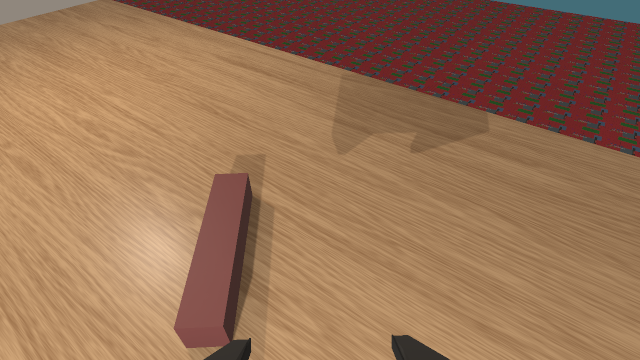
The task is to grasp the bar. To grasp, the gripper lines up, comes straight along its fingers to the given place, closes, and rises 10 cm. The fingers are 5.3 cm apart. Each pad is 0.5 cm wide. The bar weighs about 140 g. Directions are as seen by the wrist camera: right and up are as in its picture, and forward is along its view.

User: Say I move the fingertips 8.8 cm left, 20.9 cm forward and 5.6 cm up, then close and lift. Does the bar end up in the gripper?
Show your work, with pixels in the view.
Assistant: Open fingertips: [204, 186] and [258, 185]
Their height above the table: 2.6 cm
Way in: clear.
The fingers overlap it by 1.2 cm from their tips.
Width at the pads: 3.2 cm
Once gripped, the pads press on it head-on.
Weight: about 140 g
Center of mass: [222, 246]
The pads can hold that.
Answer: Yes
